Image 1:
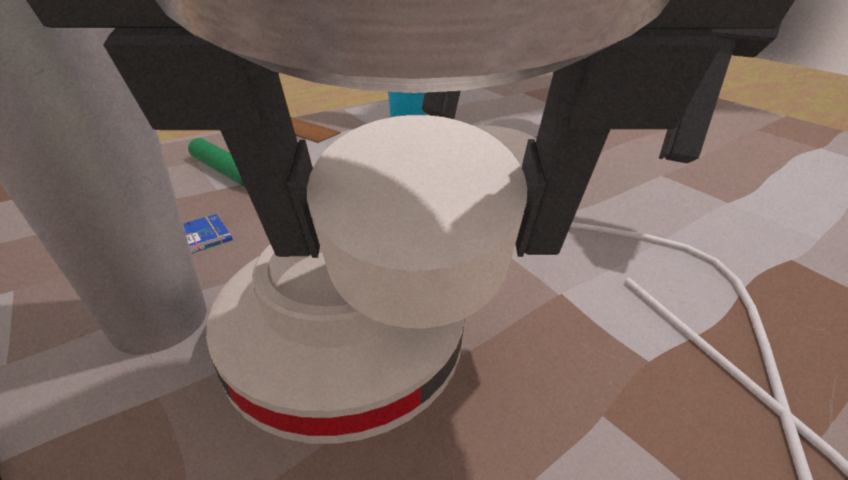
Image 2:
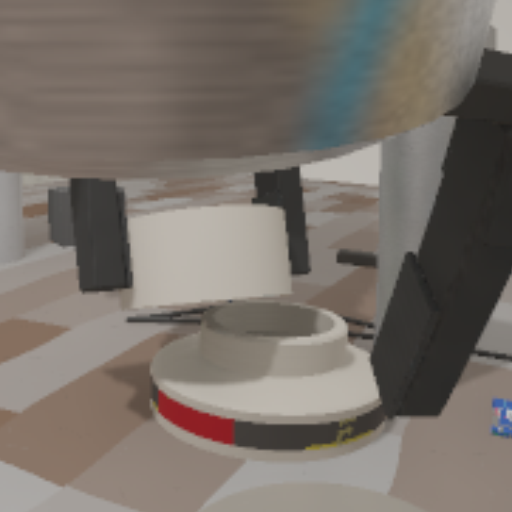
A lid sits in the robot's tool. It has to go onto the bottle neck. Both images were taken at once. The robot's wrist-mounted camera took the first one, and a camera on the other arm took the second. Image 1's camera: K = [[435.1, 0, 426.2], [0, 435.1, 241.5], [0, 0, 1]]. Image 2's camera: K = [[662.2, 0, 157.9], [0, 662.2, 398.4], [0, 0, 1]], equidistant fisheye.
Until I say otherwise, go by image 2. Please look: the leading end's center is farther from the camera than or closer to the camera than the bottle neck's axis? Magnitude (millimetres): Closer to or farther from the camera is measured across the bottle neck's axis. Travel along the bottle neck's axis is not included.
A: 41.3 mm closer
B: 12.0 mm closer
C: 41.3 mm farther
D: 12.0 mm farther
B
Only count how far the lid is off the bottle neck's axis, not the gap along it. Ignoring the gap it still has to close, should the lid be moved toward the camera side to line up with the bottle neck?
No
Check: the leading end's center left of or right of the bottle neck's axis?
Left
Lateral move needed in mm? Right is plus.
22.8 mm
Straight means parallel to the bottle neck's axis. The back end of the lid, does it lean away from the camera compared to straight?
Yes
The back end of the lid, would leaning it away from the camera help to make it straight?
No
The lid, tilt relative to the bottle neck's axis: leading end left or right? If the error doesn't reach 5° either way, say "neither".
Right
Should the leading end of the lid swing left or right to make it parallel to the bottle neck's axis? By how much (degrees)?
7.8° left
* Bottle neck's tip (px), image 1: [336, 260]
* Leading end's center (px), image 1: [418, 246]
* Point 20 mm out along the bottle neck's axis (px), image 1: [330, 205]
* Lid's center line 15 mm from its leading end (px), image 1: [417, 212]
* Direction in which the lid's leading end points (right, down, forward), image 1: [-0.01, 0.62, 0.78]
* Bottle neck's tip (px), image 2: [274, 318]
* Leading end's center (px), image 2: [206, 302]
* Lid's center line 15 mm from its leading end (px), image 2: [202, 255]
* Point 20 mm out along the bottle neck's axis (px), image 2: [278, 261]
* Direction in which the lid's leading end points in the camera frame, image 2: [0.10, 0.98, 0.14]
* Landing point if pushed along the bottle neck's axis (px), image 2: [205, 325]
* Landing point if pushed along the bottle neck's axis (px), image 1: [417, 266]
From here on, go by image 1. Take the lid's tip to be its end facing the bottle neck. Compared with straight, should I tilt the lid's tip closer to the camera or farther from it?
Closer to the camera.
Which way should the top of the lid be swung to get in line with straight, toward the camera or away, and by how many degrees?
Away from the camera, 16.0°
